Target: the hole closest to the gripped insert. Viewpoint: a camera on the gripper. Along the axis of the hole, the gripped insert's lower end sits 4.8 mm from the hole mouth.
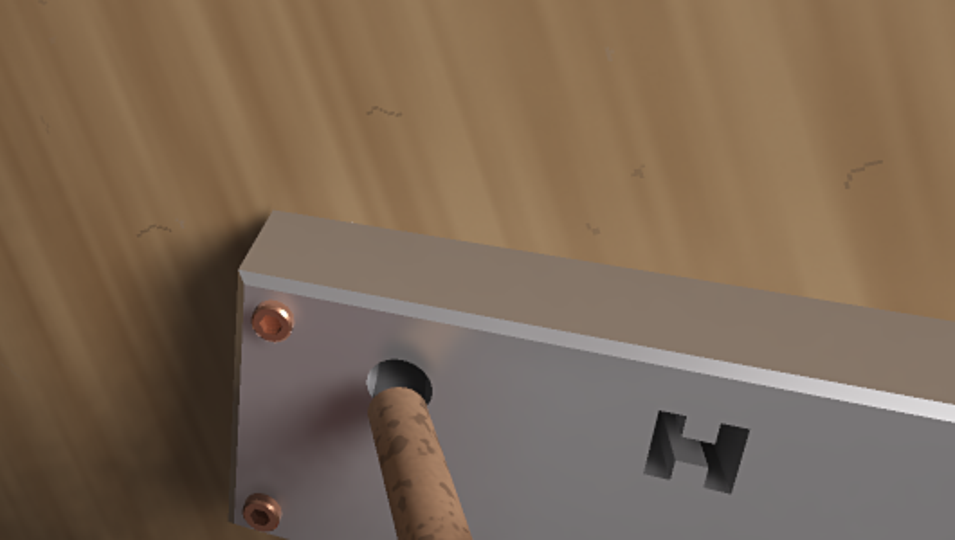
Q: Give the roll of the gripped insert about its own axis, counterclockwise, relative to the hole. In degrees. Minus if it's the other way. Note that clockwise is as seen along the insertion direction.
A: 1.5
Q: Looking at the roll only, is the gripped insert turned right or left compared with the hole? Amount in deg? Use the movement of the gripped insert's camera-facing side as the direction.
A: Left, 1.5°
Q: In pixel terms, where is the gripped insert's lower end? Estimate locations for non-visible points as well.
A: [397, 411]
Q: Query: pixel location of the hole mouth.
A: [399, 387]
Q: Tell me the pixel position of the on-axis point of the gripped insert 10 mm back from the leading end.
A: [414, 470]
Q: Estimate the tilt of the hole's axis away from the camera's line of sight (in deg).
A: 36.2°
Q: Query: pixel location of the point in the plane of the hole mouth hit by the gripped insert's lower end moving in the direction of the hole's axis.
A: [400, 387]
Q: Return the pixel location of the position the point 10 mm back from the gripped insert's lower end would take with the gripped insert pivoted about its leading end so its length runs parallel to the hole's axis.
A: [387, 467]
